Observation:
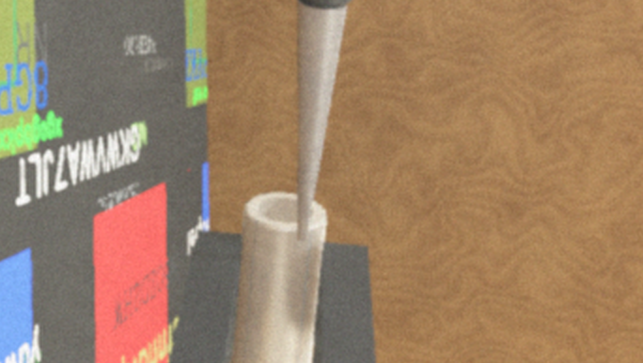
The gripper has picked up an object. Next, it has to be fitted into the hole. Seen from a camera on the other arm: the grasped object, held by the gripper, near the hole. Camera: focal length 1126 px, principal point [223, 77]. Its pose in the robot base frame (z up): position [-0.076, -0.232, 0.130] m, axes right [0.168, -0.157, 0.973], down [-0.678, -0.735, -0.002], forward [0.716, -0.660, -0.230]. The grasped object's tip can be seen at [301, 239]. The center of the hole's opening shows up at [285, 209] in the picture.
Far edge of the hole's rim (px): [286, 197]
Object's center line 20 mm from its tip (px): [312, 114]
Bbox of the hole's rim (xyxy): [257, 197, 313, 223]
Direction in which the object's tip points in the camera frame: [-0.06, 0.94, 0.34]

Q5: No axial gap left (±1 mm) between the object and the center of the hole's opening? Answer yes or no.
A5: Yes
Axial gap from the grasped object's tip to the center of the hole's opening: 0.2 mm
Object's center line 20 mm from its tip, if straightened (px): [314, 114]
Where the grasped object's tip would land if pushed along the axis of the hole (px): [301, 240]

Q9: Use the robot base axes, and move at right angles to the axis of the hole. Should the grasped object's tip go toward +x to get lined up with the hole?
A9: Yes

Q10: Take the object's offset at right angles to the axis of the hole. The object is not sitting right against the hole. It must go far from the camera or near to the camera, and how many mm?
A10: Far from the camera, by 9.6 mm.

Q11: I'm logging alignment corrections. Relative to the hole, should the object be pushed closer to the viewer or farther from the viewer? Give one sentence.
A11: It should be pushed farther from the viewer.

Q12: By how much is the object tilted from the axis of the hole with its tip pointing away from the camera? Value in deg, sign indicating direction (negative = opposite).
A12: 0

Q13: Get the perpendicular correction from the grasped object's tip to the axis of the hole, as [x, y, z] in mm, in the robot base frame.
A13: [8.6, -3.3, -4.0]

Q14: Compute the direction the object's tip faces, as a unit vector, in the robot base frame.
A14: [-0.41, -0.90, -0.13]

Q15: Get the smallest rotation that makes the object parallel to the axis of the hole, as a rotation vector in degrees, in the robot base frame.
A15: [1, 0, 0]

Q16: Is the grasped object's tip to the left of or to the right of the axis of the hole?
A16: Right

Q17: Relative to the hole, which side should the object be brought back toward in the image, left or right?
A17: Left
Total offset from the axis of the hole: 10.1 mm
